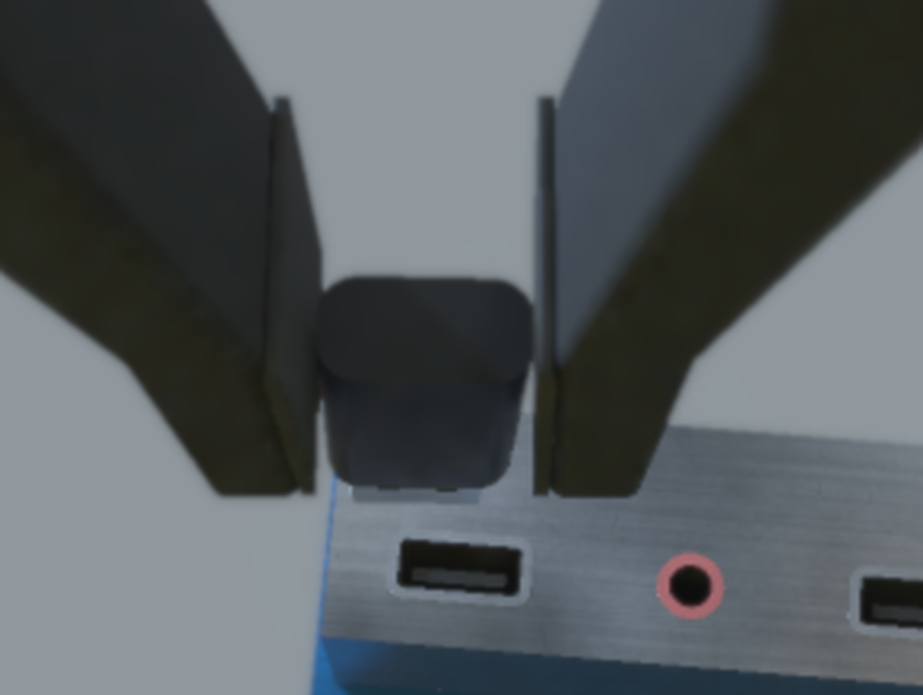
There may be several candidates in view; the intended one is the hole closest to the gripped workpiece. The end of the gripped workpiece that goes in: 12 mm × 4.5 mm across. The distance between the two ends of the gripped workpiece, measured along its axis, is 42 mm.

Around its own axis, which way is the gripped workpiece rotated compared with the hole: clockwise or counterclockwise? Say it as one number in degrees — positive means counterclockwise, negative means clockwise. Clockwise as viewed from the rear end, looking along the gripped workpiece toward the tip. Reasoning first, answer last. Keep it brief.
Across its tip, its midline runs from (352, 479) to (481, 481)
Matched to the hole, that would run from (352, 474) to (481, 486)
So it's rolled about 4° counterclockwise
Answer: 4
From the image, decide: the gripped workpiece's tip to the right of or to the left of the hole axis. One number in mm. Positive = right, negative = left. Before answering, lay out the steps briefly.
Tip at (417, 480), hole at (459, 567)
Gap along the axis ≈ 23.1 mm
Pushed straight in, it lands at (422, 544)
Its miss has a component of 37.3 px left
Scale that way ≈ 9.68 px/mm
Offset = 37.3 / 9.68 = 3.9 mm
Answer: -3.9
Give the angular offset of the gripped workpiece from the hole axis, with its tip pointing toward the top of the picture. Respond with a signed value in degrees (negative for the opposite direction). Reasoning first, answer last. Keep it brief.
Tip at (417, 480)
30 mm back along its center line: (422, 380)
If it were straight, that would be at (407, 370)
The difference has a component of 9.0 px toward the bottom of the picture
At about 12.02 px/mm, that's 9.0 / 12.02 = 0.7 mm
Its rear end leans asin(0.7 / 30) = 1° that way, so its tip points toward the top of the picture
Answer: 1
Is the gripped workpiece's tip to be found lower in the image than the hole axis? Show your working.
Tip at (417, 480), hole at (459, 567)
Gap along the axis ≈ 23.1 mm
Pushed straight in, it lands at (422, 544)
Its miss has a component of 22.4 px toward the top of the picture
Scale that way ≈ 9.37 px/mm
Offset = 22.4 / 9.37 = 2.4 mm
Answer: No
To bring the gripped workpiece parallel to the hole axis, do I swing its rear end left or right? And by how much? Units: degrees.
Left, 2°
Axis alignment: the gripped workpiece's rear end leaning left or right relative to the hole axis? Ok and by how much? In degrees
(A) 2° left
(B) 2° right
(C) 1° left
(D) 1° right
B
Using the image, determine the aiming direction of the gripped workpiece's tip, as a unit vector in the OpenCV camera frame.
[-0.06, 0.25, 0.97]
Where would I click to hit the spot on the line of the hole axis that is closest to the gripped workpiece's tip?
(458, 505)
